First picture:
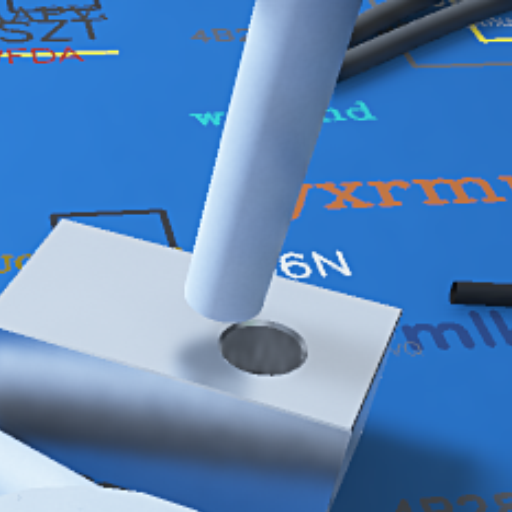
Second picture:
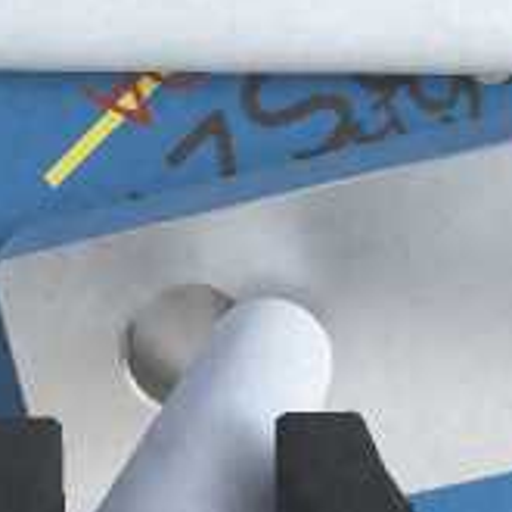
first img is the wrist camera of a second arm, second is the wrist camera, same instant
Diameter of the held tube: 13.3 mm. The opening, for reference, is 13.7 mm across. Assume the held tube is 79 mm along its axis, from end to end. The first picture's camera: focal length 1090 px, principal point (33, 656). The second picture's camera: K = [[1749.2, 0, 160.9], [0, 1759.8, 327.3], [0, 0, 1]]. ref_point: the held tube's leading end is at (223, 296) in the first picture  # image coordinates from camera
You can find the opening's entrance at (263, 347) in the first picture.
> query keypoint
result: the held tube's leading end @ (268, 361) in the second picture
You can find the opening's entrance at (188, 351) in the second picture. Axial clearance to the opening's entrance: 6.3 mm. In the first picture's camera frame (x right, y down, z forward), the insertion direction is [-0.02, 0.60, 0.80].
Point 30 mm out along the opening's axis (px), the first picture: (300, 177)
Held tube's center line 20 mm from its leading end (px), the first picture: (255, 187)
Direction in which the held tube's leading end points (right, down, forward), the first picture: [-0.09, 0.55, 0.83]
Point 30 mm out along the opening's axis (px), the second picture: (171, 423)
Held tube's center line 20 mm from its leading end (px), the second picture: (246, 409)
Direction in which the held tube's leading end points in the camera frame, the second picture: [0.16, -0.20, 0.97]
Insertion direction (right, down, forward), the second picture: [0.06, -0.20, 0.98]
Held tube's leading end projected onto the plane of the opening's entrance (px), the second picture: (268, 348)
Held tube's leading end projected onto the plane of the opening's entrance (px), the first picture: (218, 328)
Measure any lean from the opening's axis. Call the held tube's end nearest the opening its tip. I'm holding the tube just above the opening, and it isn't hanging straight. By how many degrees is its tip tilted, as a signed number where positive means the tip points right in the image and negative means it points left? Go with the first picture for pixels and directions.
-5°
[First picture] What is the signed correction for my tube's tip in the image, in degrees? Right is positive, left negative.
5°
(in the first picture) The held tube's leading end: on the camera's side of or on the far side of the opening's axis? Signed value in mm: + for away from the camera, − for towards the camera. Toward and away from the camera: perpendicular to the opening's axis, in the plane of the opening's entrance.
3.3
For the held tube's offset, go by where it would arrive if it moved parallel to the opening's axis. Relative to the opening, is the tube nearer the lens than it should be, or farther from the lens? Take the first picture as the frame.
Farther
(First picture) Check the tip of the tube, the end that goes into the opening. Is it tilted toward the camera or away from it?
Away from it
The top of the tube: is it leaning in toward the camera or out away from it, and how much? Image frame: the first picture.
In toward the camera, 2 degrees
